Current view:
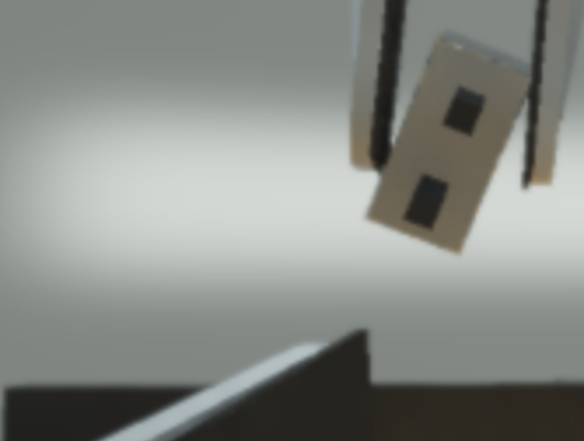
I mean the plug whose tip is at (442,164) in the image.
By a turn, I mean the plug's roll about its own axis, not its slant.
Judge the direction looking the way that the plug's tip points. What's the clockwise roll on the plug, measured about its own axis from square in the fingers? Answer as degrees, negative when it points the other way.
-17.2
